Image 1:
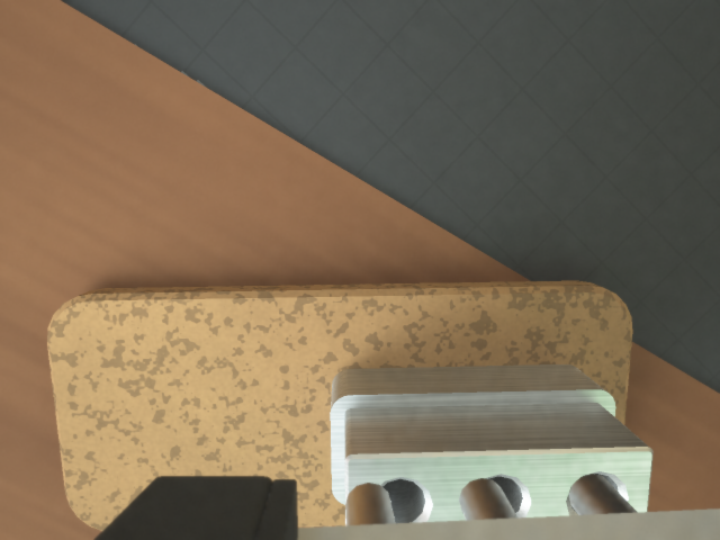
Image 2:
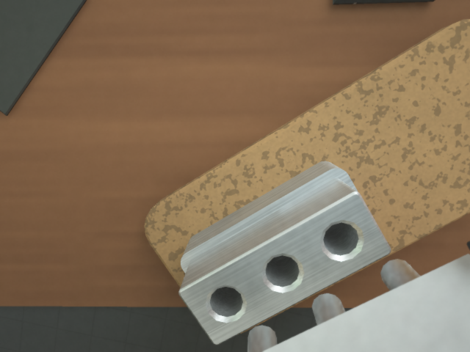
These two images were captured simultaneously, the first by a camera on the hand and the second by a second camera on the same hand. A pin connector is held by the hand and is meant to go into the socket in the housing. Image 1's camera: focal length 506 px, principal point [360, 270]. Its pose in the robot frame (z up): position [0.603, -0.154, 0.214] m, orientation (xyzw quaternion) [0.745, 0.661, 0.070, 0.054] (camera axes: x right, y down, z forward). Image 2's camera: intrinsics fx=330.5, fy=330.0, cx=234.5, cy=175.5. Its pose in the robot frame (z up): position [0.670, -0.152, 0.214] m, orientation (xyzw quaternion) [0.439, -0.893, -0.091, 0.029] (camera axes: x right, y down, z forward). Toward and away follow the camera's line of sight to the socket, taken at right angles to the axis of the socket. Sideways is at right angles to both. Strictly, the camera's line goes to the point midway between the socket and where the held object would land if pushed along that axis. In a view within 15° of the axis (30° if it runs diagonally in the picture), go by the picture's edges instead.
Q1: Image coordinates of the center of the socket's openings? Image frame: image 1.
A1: [499, 503]
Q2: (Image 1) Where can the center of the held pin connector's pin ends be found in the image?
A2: [481, 498]
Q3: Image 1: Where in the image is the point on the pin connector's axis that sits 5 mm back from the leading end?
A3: [496, 530]
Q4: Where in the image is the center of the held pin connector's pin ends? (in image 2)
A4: [326, 306]
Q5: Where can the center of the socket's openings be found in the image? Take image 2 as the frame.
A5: [282, 273]
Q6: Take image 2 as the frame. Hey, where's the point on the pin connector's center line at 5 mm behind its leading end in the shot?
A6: [334, 326]
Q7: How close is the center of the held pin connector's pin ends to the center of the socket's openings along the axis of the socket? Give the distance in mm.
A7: 6.7 mm
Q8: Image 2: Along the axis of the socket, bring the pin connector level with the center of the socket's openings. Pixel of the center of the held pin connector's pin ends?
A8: [317, 285]
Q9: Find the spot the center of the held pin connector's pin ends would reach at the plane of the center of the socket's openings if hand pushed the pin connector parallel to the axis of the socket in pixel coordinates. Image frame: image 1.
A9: [465, 463]
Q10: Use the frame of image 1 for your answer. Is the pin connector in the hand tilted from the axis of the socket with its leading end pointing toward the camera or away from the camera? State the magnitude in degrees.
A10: 1 degree toward
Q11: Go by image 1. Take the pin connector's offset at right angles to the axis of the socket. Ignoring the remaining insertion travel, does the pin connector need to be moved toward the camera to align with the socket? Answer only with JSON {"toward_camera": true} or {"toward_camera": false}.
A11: {"toward_camera": false}
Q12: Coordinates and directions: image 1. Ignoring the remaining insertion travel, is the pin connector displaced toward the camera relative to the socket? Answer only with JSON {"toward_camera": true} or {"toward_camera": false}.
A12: {"toward_camera": true}
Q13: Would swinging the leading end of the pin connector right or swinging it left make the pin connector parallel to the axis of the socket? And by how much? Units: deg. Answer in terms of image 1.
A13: 2 degrees right
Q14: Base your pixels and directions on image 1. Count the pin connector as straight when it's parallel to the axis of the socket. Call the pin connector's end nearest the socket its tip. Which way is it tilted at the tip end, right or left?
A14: left
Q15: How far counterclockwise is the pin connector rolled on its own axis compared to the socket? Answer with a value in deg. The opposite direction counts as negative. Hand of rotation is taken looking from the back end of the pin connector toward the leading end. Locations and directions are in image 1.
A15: -1
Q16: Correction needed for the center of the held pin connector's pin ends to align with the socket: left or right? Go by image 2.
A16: Left
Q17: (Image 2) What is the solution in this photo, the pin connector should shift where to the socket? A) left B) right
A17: A
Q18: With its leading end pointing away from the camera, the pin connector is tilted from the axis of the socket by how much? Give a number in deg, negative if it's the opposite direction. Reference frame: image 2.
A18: 0
